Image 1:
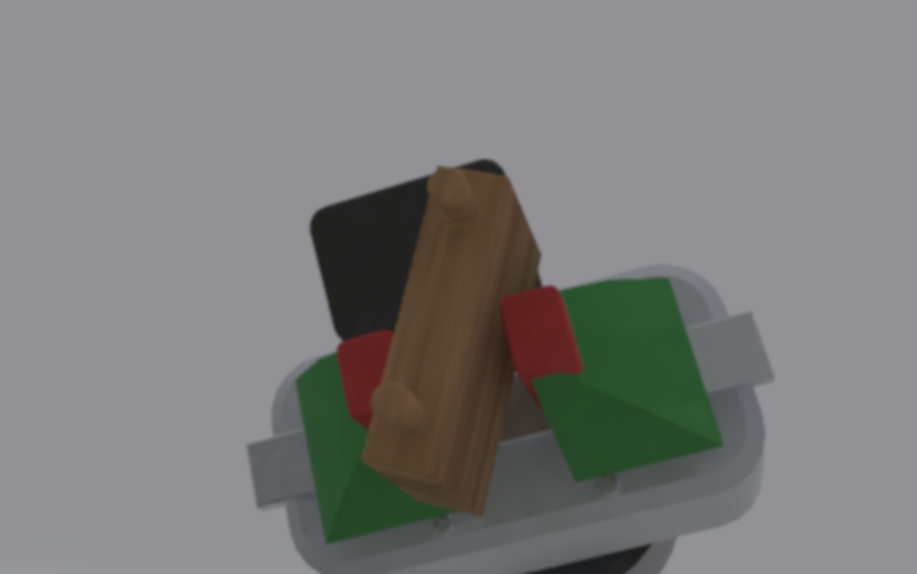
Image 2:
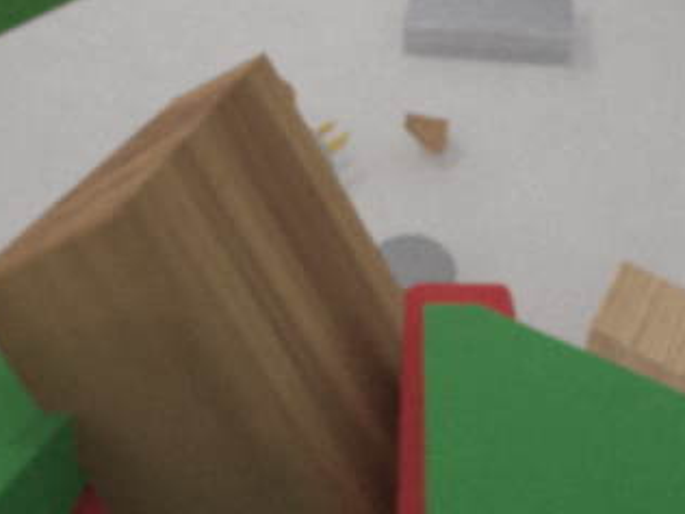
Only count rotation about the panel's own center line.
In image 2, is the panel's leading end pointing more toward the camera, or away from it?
away
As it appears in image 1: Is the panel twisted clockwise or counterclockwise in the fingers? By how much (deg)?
27° clockwise
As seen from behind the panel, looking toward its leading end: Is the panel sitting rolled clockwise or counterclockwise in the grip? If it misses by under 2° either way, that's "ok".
counterclockwise
